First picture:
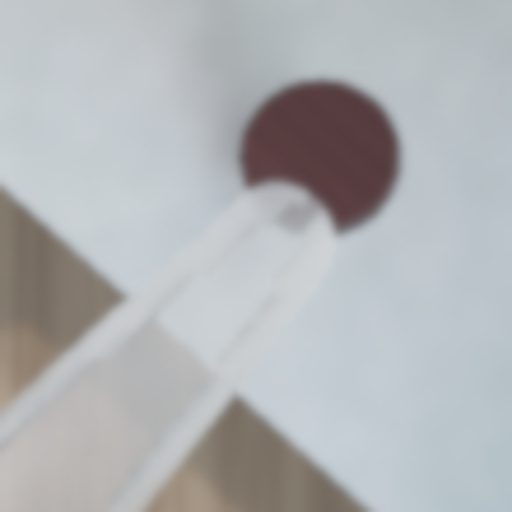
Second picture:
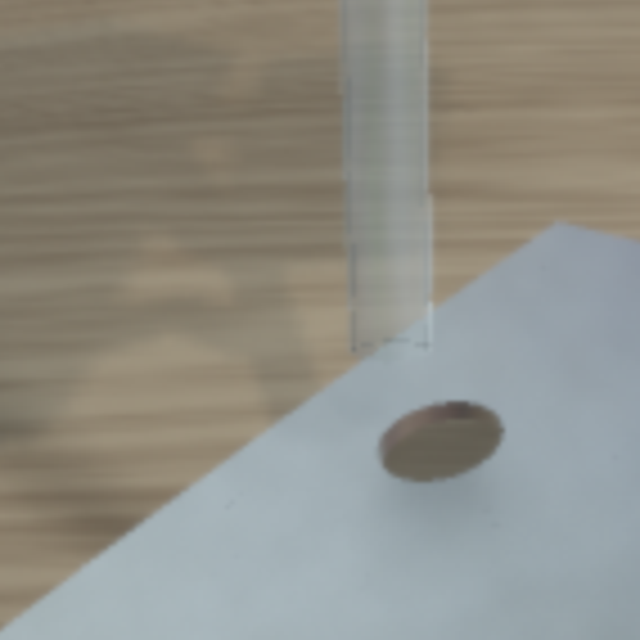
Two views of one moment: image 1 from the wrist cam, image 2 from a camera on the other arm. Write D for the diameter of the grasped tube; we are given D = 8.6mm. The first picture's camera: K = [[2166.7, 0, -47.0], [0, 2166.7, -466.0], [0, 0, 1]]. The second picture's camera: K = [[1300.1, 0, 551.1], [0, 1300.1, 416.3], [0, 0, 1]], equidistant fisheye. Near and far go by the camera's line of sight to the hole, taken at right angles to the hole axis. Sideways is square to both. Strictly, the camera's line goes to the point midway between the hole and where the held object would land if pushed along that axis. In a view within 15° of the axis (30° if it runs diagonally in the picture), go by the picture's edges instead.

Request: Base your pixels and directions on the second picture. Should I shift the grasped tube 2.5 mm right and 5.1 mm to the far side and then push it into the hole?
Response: Not yet. That move goes the wrong way. Tilt the grasped tube's rear end 13° left and 16° to the near side, pivoting on its leading end. Move the grasped tube 2.5 mm right and 5.1 mm to the near side. Then slide it straight in.
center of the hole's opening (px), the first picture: [320, 158]
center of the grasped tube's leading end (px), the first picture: [279, 240]
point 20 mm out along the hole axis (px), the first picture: [360, 253]
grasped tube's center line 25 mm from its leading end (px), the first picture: [210, 313]
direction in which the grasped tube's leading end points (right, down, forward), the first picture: [0.33, 0.10, 0.94]
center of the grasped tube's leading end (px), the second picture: [391, 350]
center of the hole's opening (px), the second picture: [439, 440]
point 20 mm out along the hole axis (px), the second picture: [397, 275]
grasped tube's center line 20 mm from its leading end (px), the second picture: [385, 158]
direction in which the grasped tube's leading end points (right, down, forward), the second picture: [0.00, 0.95, 0.30]
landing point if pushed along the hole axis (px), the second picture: [410, 419]
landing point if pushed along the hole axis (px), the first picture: [265, 198]

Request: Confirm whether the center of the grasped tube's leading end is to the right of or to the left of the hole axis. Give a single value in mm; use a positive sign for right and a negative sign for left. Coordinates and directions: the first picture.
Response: -5.4

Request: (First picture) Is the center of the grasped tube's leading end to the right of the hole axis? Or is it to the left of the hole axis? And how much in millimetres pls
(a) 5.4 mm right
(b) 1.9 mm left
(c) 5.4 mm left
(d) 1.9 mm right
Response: c
